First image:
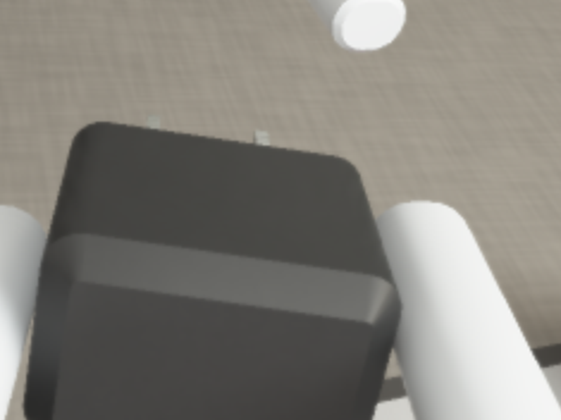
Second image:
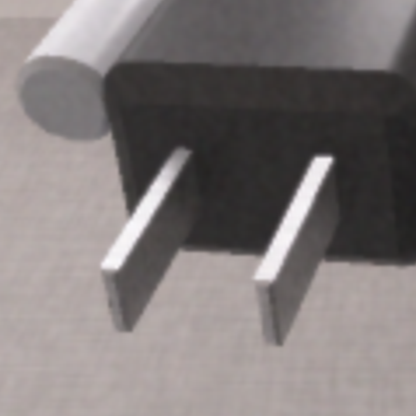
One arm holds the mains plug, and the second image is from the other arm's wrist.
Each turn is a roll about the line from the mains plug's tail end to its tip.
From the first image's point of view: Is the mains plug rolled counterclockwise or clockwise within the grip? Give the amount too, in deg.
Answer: 10 deg clockwise
